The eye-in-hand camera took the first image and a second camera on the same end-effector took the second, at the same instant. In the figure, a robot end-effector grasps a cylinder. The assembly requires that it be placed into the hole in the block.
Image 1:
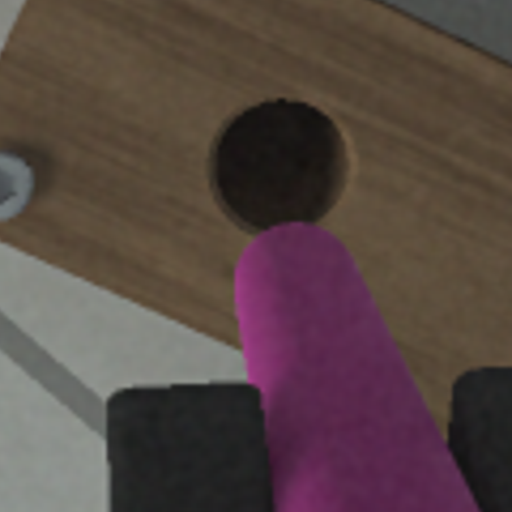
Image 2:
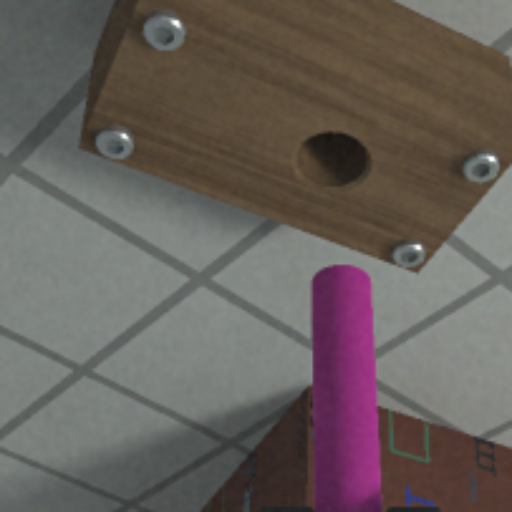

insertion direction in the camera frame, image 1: [-0.07, -0.11, 0.99]
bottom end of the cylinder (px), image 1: (296,284)
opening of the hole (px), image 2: (331,163)
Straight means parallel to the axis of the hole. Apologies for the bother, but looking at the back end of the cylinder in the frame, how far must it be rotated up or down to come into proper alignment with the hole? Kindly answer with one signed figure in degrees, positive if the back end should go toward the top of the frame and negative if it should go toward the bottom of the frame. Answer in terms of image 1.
-2.0°
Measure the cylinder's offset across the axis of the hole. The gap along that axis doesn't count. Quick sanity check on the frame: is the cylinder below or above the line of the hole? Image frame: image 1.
Below
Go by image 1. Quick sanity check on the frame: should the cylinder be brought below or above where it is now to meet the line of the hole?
Above
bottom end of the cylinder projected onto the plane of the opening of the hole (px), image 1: (264,205)
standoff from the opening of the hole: 34 mm
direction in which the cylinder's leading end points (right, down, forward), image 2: [-0.03, -0.88, 0.47]
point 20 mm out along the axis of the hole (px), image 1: (302,206)
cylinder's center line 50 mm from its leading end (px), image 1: (353,464)
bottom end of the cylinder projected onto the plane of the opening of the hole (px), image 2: (341,147)
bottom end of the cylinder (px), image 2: (341,284)
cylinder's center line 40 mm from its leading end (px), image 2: (347,485)
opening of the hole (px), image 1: (282,167)
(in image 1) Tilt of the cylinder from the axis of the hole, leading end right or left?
right
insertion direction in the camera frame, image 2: [0.00, -0.87, 0.50]
